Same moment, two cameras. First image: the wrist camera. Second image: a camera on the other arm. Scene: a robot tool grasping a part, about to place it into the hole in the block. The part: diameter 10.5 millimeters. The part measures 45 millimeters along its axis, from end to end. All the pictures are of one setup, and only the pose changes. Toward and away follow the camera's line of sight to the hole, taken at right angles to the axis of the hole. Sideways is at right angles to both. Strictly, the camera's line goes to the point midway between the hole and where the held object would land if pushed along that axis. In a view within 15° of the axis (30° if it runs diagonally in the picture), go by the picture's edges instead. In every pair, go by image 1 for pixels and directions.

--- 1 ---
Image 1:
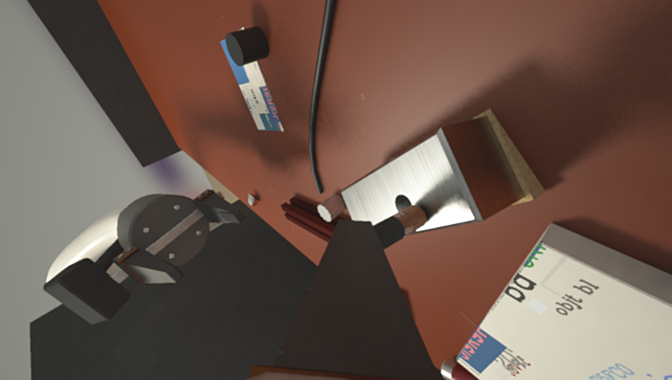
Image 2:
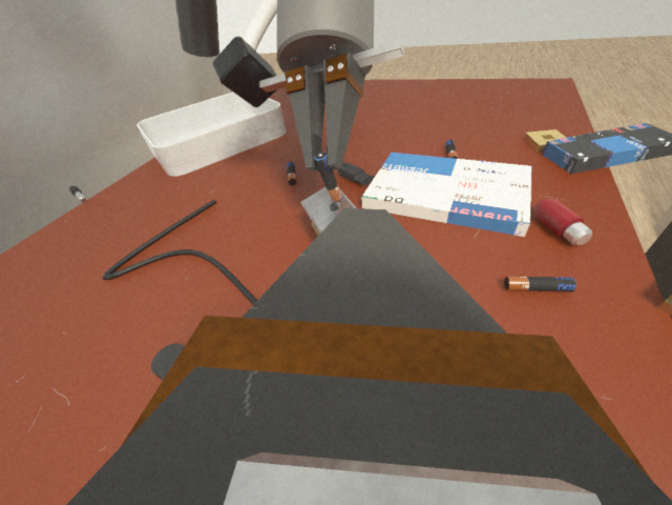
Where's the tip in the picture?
[417, 215]

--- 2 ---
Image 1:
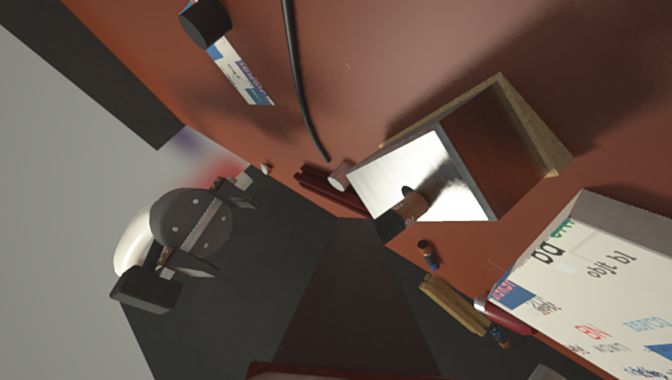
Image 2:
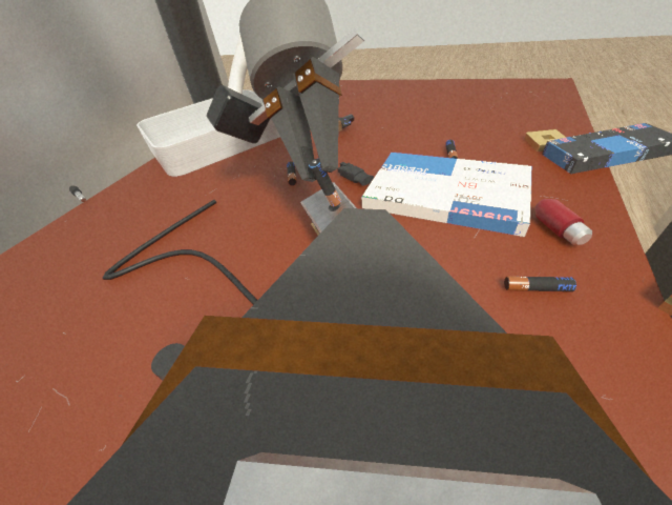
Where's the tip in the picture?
[419, 202]

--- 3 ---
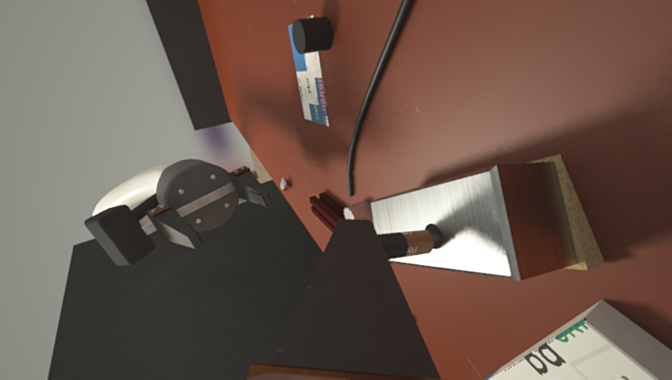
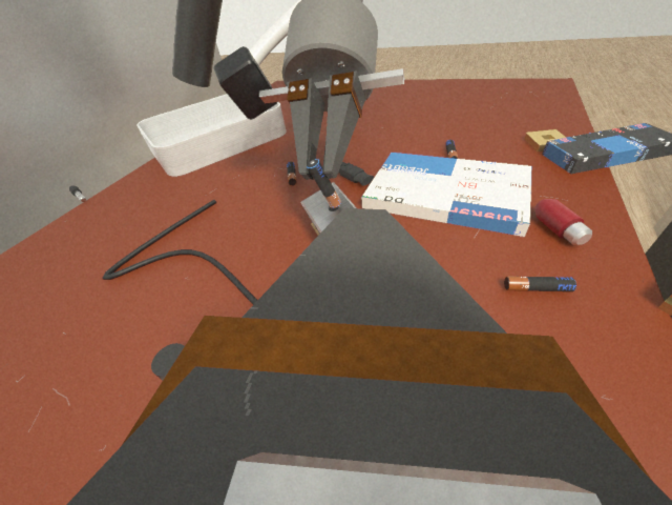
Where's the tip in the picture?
[425, 241]

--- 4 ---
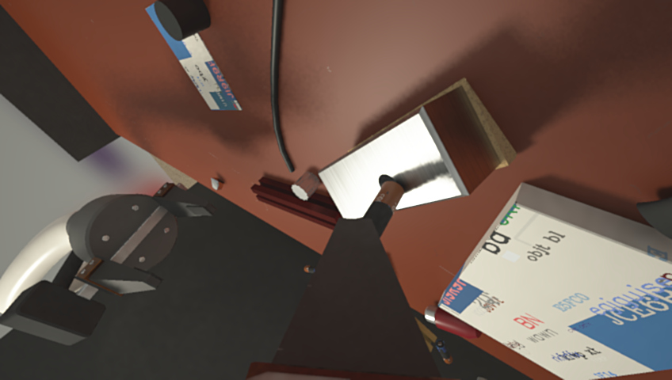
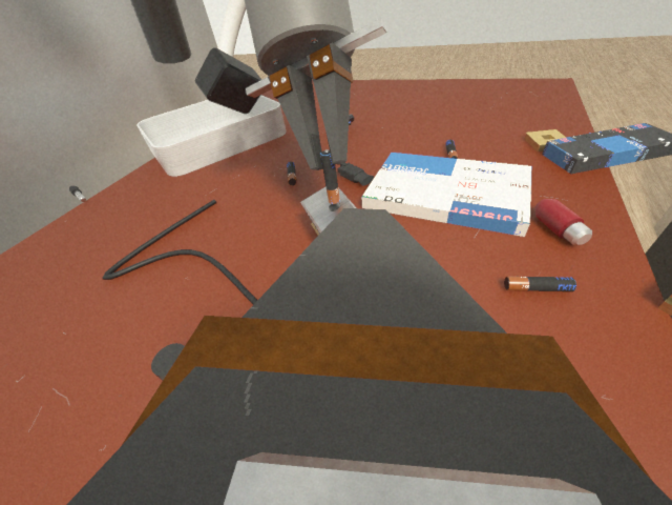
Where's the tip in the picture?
[393, 189]
